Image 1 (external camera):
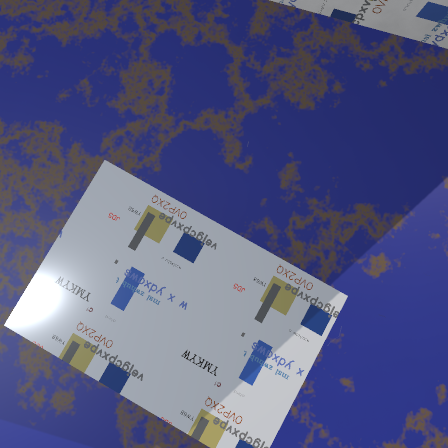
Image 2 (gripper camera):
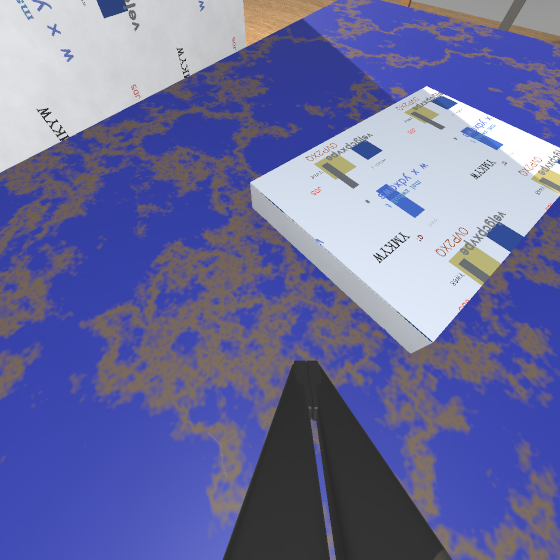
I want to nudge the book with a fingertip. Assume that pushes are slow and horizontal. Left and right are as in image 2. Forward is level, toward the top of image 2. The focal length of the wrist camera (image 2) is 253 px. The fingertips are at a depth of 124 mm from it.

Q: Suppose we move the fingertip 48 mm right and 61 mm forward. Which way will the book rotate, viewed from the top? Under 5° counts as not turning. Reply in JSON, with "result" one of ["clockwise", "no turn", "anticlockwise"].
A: {"result": "no turn"}
